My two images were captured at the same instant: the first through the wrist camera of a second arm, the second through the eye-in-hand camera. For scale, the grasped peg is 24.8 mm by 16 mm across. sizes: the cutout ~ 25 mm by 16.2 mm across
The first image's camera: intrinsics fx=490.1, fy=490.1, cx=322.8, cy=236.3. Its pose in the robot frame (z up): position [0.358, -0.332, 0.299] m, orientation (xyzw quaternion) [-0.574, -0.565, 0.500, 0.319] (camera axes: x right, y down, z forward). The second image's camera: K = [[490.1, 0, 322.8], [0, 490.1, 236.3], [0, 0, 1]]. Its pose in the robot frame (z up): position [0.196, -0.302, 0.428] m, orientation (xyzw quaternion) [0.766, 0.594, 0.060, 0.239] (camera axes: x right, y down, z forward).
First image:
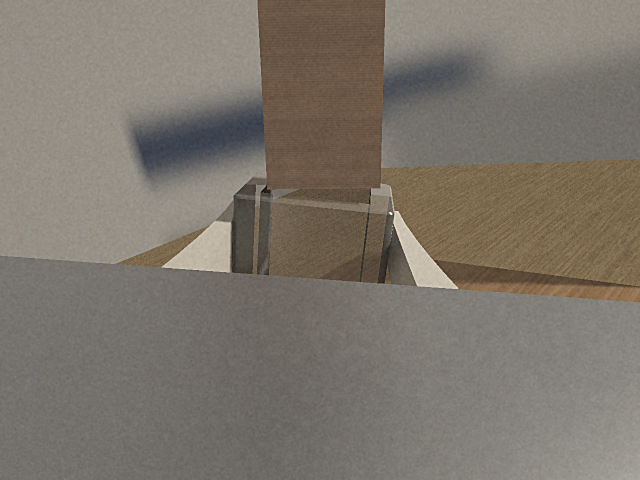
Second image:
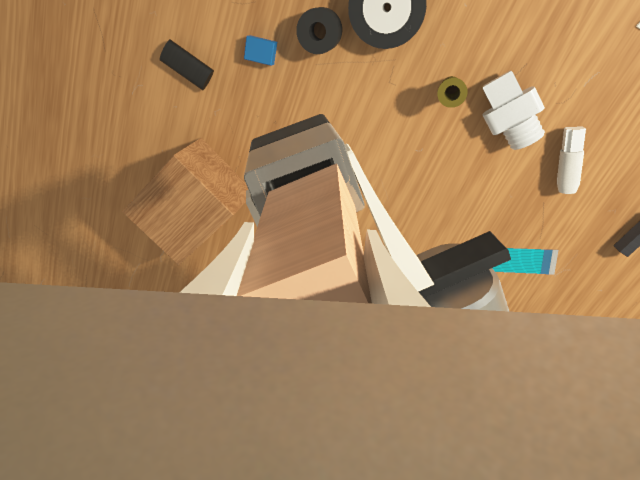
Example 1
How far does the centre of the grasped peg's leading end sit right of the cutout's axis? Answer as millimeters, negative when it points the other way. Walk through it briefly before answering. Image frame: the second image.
Tip at (312, 198), cutout at (305, 192)
Gap along the axis ≈ 2.8 mm
Pushed straight in, it lands at (311, 196)
Its miss has a component of 4.6 px right
Scale that way ≈ 2.92 px/mm
Offset = 4.6 / 2.92 = 1.6 mm
=> 1.6
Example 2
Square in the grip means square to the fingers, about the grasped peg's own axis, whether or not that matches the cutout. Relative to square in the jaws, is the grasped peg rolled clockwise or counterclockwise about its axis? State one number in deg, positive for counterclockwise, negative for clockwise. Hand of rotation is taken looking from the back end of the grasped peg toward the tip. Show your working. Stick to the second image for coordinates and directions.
Across its tip, its midline runs from (278, 212) to (346, 184)
Square in the fingers, that would run from (275, 196) to (348, 201)
So it's rolled about 27° counterclockwise
=> 27
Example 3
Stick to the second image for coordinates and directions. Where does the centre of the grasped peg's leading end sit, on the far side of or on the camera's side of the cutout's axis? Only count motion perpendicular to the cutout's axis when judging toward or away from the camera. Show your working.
The second image: tip at (312, 198), cutout at (305, 192)
The first image: tip at (324, 180), cutout at (318, 189)
Let g be the gap along the axis, d the offset away from the second image's camera, and s the offset to the right in the second image
s ≈ 1.6 mm
In the second image it looks 2.7 mm out along the axis: 0.28 g + 0.96 d - 0.02 s = 2.7
In the first image it looks 2.2 mm out along the axis: 0.97 g - 0.25 d - 0.05 s = 2.2
Solving: g = 2.9 mm, d = 2.0 mm
=> far side
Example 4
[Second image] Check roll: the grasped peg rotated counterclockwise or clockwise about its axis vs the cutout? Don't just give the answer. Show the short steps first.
Across its tip, its midline runs from (278, 212) to (346, 184)
Matched to the cutout, that would run from (277, 210) to (346, 187)
So it's rolled about 4° counterclockwise
=> counterclockwise
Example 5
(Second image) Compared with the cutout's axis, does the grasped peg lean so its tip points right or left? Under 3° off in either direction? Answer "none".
right
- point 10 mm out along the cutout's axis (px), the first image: (322, 148)
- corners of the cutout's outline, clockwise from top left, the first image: (273, 176), (370, 187), (370, 204), (260, 192)
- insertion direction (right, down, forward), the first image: [-0.08, 0.94, 0.34]
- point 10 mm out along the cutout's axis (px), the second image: (307, 200)
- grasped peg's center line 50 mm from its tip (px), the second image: (308, 264)
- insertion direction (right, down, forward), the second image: [-0.10, -0.36, 0.93]
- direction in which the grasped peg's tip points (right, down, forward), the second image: [0.00, -0.39, 0.92]
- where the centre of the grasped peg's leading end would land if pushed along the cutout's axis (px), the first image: (323, 192)
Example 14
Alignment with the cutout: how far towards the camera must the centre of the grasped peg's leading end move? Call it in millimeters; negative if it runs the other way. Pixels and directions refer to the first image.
-2.3
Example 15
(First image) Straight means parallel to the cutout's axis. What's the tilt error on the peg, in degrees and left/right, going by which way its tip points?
6° right
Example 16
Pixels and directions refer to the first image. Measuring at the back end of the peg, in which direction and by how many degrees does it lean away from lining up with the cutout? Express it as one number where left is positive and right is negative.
+6°
